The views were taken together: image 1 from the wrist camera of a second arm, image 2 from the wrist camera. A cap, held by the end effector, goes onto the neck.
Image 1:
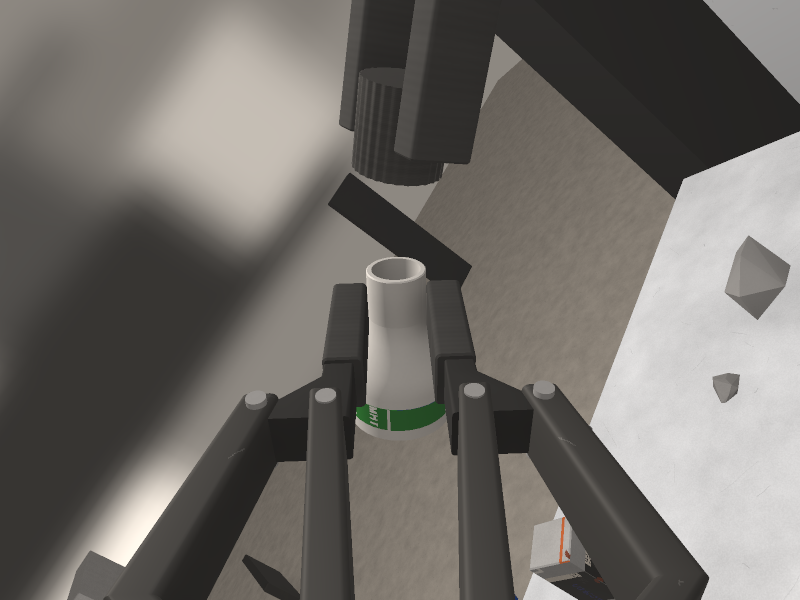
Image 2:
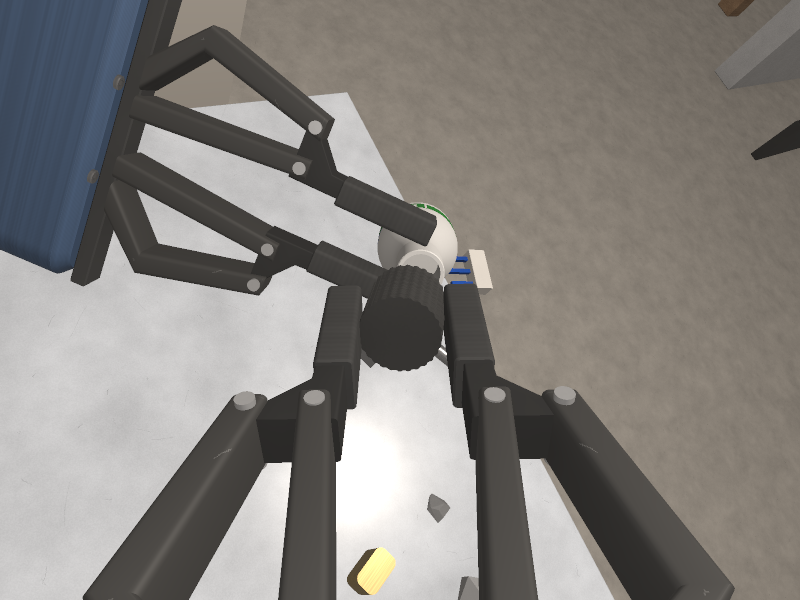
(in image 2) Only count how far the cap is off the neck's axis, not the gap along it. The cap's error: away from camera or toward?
Toward the camera.

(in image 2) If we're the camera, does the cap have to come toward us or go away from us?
away from us

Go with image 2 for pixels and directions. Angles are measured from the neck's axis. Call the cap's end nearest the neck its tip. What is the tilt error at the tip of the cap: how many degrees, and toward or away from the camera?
5.9° toward the camera

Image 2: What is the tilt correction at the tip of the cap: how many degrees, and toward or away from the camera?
5.9° away from the camera
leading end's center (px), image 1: (397, 168)
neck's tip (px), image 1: (395, 268)
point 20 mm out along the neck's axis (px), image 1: (393, 203)
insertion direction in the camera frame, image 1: [0.03, 0.88, 0.48]
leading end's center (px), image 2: (407, 299)
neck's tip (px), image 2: (420, 273)
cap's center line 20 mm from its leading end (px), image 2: (400, 331)
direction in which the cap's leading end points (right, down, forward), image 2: [0.11, -0.44, 0.89]
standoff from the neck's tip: 31.1 mm
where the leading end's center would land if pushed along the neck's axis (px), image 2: (406, 271)
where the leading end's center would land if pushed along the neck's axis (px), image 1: (400, 276)

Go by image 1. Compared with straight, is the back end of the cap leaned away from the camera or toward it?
Toward the camera

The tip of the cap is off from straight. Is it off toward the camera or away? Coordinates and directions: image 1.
away
